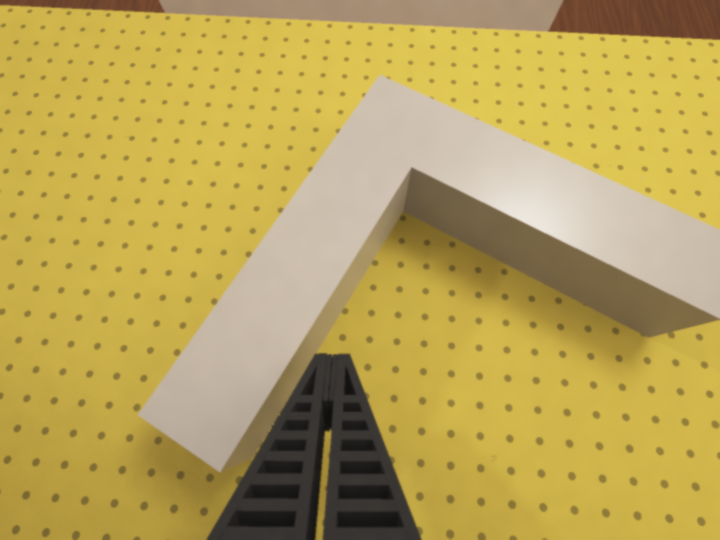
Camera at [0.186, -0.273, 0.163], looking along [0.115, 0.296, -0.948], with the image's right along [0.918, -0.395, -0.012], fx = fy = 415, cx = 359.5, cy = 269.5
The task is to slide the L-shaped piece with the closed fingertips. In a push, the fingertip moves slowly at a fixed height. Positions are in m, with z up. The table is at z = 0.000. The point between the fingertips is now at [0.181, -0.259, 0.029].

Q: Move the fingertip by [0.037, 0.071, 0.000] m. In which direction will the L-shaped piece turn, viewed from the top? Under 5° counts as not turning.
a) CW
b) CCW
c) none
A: a

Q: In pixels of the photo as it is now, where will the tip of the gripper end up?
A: [354, 150]

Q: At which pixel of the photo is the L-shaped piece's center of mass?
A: [419, 244]
